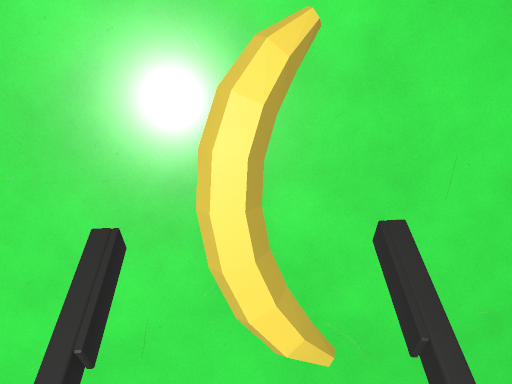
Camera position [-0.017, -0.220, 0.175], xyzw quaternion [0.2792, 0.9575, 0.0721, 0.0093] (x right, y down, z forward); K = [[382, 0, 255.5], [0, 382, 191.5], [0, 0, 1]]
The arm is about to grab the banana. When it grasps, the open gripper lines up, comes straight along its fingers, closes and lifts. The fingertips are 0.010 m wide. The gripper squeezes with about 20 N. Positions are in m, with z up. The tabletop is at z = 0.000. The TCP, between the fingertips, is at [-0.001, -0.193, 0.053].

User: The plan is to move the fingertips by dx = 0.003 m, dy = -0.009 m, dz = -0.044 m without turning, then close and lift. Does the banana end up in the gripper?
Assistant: Yes.

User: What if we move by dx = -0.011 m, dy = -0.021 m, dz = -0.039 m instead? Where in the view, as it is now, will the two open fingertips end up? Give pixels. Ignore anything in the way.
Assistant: [145, 158] and [341, 153]

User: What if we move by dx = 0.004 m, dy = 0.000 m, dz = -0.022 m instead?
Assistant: [132, 228] and [345, 222]

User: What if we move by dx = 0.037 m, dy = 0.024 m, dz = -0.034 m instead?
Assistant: [110, 307] and [302, 301]

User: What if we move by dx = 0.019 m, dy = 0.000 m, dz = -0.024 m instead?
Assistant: [102, 247] and [312, 241]

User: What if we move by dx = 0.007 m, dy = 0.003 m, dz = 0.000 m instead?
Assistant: [111, 257] and [361, 250]

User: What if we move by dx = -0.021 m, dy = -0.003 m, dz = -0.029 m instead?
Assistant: [186, 185] and [391, 179]

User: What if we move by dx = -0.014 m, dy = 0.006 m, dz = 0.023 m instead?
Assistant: [152, 251] and [458, 242]
